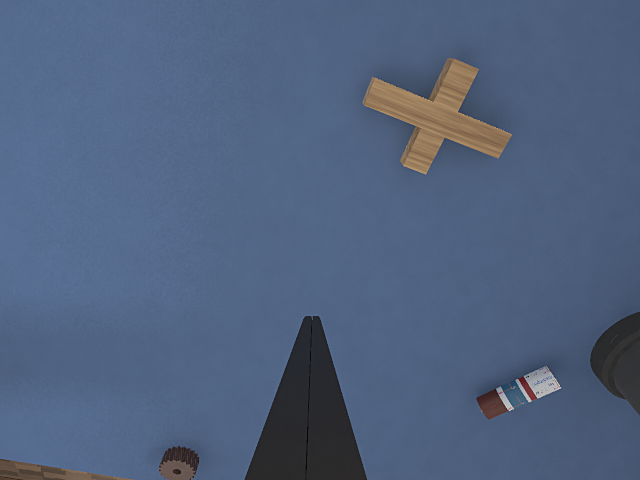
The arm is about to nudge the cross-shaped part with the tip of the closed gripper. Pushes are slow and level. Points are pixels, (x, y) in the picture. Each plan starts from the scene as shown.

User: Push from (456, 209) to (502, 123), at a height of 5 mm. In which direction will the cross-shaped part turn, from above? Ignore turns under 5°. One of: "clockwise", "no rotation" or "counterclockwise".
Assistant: counterclockwise

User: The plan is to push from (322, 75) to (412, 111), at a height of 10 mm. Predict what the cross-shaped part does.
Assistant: It slides along with almost no turn.

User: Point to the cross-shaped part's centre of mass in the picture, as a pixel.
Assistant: (436, 118)

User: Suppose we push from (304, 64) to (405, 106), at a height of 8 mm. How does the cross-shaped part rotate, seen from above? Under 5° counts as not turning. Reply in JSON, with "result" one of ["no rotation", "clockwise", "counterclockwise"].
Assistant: {"result": "no rotation"}

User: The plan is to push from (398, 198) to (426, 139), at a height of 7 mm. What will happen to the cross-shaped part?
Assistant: It slides along with almost no turn.

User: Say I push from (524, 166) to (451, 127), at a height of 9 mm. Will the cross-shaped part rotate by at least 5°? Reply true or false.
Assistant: false

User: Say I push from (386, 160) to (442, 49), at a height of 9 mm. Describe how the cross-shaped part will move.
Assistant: It slides, and turns clockwise by about 50° (seen from above).

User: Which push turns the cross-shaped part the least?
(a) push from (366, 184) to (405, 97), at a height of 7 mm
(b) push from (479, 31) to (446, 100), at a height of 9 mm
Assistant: (b)

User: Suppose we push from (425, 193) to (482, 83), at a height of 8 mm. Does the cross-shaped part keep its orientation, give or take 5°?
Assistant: No

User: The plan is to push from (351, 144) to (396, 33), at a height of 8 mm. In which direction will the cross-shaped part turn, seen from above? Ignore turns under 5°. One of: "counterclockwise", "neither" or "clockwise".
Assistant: clockwise

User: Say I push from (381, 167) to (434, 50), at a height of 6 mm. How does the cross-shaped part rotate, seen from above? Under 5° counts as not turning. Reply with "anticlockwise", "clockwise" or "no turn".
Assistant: clockwise

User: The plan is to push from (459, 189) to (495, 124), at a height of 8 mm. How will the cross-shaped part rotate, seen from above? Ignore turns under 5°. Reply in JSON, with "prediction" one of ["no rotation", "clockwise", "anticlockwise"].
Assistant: {"prediction": "anticlockwise"}

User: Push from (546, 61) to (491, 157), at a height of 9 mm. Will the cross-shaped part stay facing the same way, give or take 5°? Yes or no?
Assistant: No

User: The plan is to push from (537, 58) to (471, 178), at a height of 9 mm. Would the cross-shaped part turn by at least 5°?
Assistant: Yes
